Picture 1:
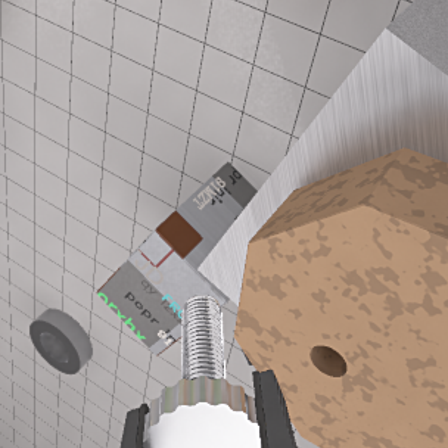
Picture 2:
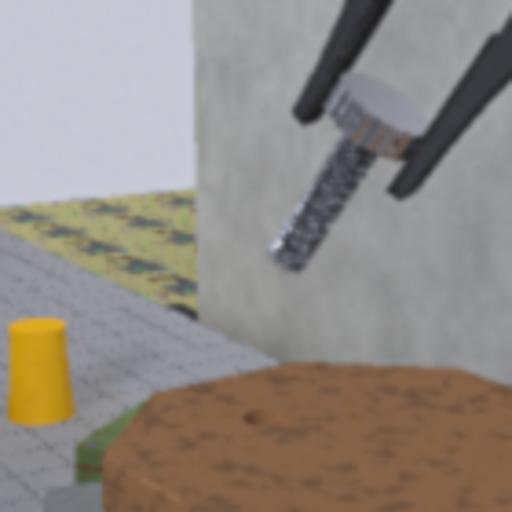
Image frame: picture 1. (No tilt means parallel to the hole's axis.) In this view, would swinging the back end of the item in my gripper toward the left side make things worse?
No
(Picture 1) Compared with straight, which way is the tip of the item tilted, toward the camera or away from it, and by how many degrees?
Away from the camera, 23°
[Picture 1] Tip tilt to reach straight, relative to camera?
23° toward the camera.
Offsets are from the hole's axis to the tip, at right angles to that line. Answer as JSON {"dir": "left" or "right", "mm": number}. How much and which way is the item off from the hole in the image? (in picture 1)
{"dir": "left", "mm": 27.7}
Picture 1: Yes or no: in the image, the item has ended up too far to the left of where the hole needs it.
Yes
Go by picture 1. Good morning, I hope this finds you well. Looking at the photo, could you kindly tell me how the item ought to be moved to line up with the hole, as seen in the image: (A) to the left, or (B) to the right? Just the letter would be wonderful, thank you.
B
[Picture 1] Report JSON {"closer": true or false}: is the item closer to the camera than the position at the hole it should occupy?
{"closer": true}
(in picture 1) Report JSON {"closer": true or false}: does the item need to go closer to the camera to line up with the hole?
{"closer": false}
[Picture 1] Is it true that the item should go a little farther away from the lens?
Yes
